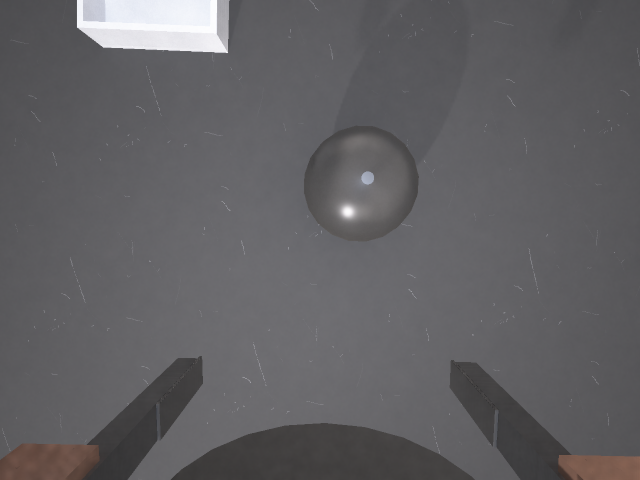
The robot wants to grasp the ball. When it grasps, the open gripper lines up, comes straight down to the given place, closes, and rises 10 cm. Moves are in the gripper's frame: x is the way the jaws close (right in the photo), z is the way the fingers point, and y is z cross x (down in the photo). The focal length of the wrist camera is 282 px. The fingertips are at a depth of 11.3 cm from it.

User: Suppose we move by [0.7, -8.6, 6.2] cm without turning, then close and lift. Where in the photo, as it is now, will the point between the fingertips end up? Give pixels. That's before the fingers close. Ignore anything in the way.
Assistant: [338, 176]

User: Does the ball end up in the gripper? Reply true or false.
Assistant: true
